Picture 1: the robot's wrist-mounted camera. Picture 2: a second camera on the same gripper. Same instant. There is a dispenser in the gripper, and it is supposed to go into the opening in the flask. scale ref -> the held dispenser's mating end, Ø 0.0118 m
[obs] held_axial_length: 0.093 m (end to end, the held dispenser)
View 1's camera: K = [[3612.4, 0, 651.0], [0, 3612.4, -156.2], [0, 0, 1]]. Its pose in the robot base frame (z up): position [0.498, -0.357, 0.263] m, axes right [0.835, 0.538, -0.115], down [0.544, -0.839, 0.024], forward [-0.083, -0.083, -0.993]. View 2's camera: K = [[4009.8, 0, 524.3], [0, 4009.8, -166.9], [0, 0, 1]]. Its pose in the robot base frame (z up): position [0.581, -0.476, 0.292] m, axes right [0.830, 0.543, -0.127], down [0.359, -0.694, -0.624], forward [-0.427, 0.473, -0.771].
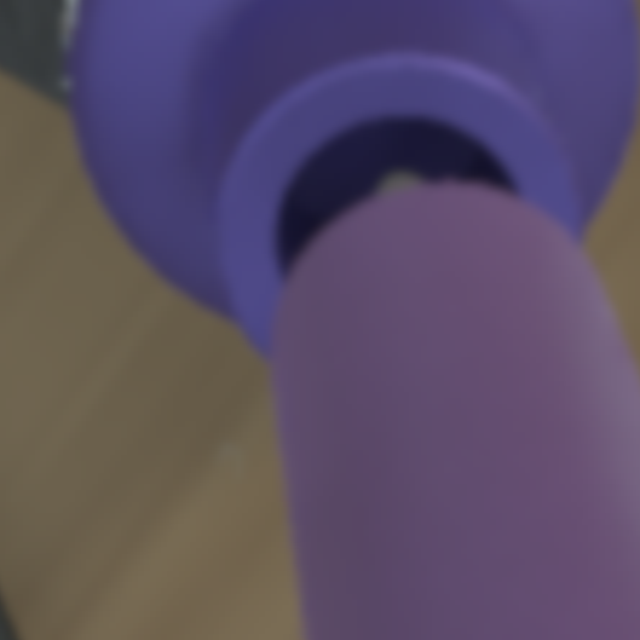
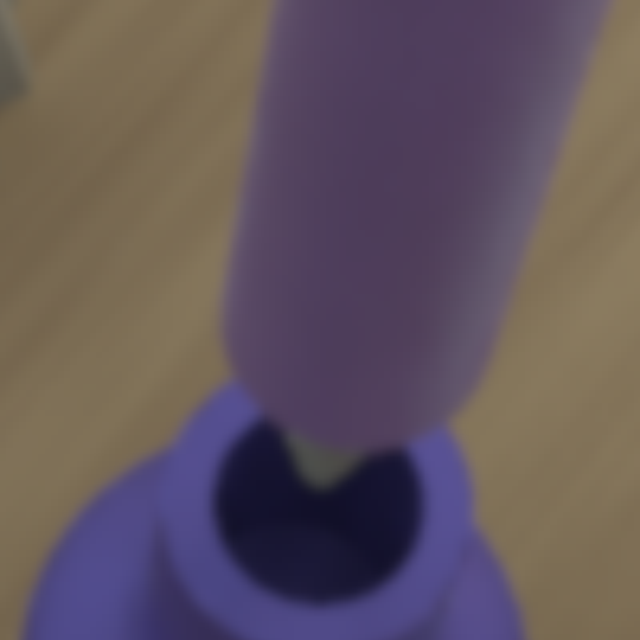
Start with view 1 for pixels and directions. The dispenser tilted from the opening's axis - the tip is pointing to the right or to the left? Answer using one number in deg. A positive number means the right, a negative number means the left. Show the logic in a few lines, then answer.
Tip at (400, 196)
50 mm back along its center line: (503, 578)
If it were straight, that would be at (503, 578)
The difference has a component of 0.0 px to the left
At about 26.69 px/mm, that's 0.0 / 26.69 = 0.0 mm
Its back end leans asin(0.0 / 50) = 0° that way
Answer: 0
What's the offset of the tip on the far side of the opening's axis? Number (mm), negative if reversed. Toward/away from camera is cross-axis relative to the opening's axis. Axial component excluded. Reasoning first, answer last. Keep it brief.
View 1: tip at (400, 196), opening at (400, 236)
View 2: tip at (320, 466), opening at (319, 502)
Let g be the gap along the axis, d the offset away from view 1's camera, and s the offset to the right in view 1
s ≈ 0.5 mm
In view 1 it looks -2.0 mm out along the axis: 0.31 g + 0.95 d = -2.0
In view 2 it looks 2.1 mm out along the axis: 0.34 g - 0.85 d + 0.4 s = 2.1
Solving: g = 0.2 mm, d = -2.2 mm
Answer: -2.2
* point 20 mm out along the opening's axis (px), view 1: (434, 367)
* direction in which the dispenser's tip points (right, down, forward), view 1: [-0.14, -0.19, 0.97]
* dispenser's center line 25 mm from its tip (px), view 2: (360, 310)
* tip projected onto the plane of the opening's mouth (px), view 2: (320, 467)
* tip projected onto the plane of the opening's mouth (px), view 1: (400, 195)
